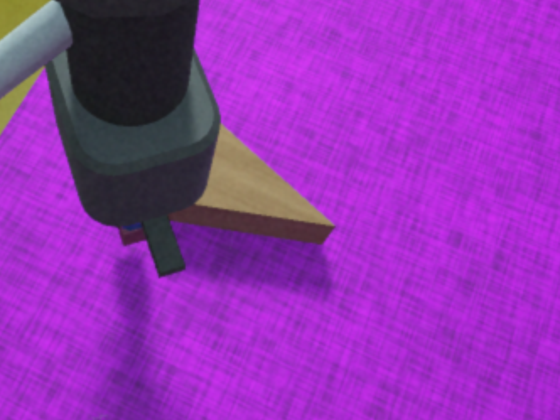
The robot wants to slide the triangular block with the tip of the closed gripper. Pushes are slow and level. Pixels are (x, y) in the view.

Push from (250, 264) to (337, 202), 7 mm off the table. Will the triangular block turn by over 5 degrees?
Yes
